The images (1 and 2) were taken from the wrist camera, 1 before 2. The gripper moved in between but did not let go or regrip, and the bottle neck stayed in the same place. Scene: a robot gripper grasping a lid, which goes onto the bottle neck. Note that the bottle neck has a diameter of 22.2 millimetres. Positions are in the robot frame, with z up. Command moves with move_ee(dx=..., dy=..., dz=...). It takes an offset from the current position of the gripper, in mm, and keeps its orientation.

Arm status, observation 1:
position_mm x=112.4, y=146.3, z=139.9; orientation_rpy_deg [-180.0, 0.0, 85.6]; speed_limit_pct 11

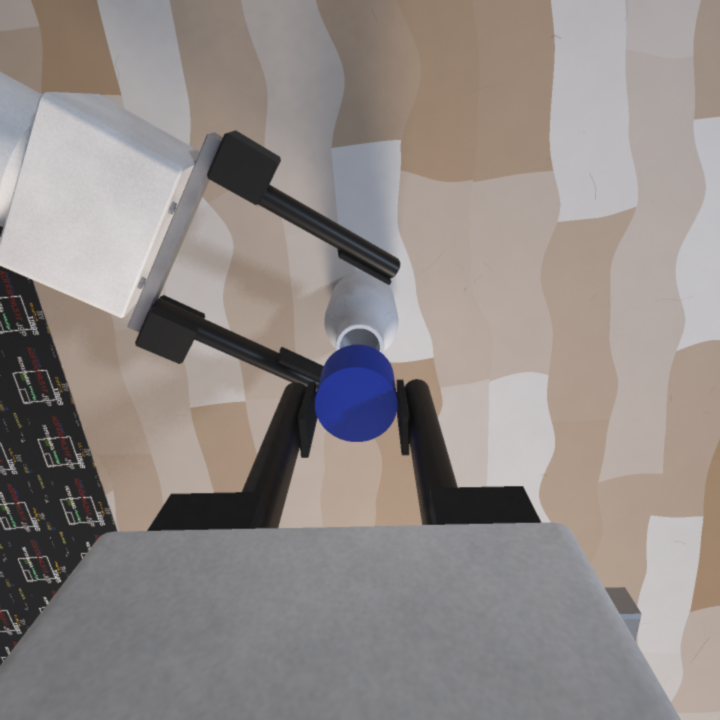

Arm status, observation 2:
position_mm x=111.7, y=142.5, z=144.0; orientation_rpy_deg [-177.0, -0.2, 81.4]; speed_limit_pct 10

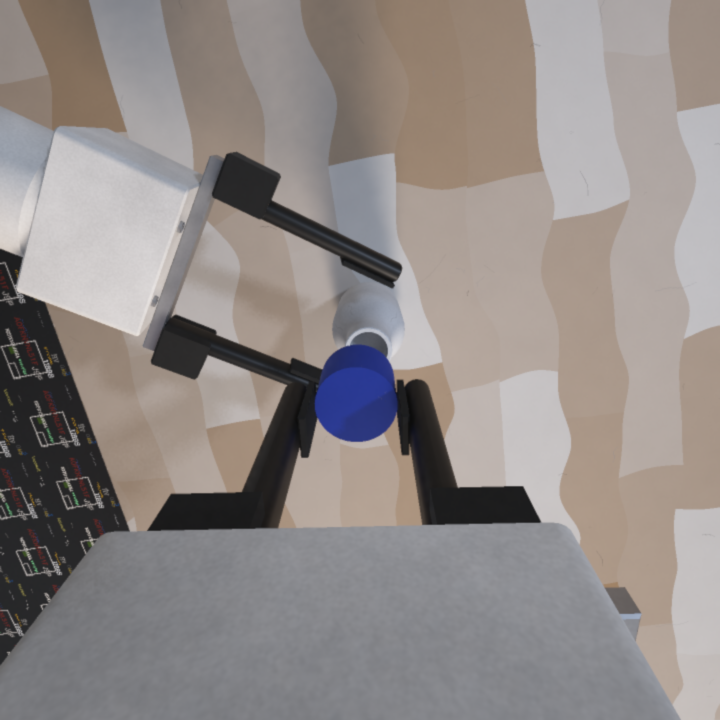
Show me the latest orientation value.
[-177.0, -0.2, 81.4]
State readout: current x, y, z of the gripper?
x=111.7, y=142.5, z=144.0
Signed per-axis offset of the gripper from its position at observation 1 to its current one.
x=-0.7, y=-3.8, z=4.1
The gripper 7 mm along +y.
move_ee(dx=0.0, dy=7.0, dz=0.0)
